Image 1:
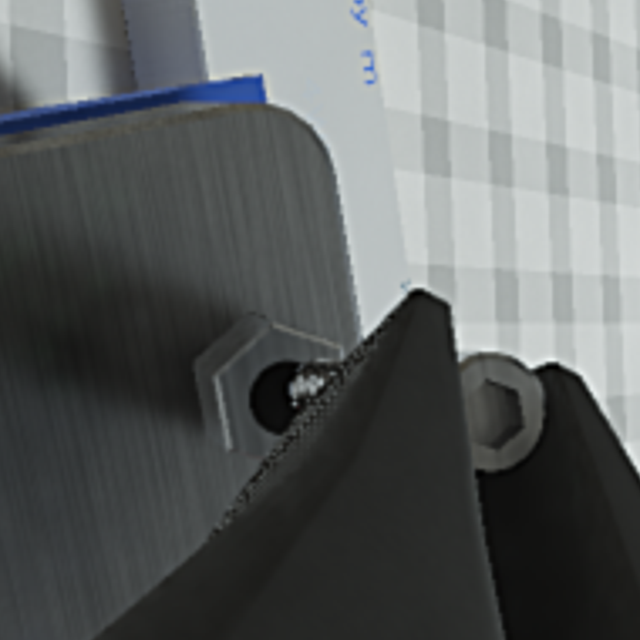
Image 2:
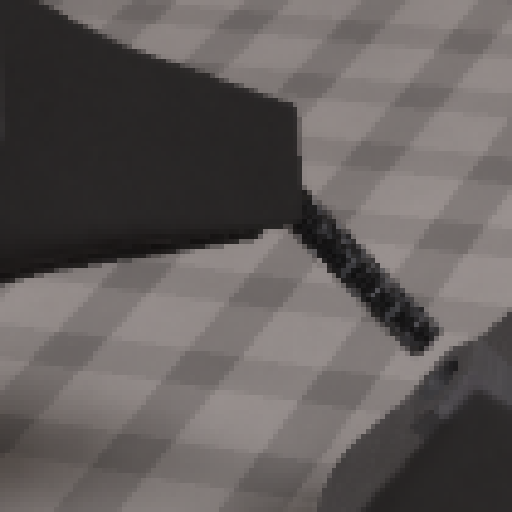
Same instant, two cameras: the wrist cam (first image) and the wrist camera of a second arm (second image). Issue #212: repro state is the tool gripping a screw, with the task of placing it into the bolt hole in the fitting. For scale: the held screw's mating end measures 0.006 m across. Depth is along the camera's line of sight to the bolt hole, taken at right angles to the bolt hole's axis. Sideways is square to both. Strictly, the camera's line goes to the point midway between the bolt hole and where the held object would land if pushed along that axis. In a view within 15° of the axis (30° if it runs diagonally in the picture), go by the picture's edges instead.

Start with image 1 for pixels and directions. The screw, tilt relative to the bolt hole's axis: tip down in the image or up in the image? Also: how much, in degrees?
6° down
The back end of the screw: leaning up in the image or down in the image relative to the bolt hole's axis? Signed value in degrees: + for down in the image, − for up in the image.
-6
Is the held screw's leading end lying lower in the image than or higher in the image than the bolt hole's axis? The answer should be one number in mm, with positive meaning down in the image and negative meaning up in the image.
-2.4
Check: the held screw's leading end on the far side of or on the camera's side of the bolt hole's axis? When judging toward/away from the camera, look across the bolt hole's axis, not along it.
far side
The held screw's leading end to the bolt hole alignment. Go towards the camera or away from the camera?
towards
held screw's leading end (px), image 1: x=319, y=388
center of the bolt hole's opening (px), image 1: x=286, y=398
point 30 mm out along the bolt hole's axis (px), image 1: x=390, y=459
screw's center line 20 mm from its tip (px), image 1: x=395, y=400
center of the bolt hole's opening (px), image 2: x=440, y=379
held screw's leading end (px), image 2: x=428, y=343
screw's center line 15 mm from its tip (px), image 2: x=349, y=263
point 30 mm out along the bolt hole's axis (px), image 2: x=270, y=234
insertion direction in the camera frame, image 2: [0.71, 0.58, 0.40]
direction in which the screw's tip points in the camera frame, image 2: [0.67, 0.66, 0.34]
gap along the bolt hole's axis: 4.6 mm
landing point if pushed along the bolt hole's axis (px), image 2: x=452, y=365
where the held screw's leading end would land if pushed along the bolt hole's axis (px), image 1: x=305, y=381
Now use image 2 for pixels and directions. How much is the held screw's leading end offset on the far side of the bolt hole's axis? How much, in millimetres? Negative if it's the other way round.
-0.1
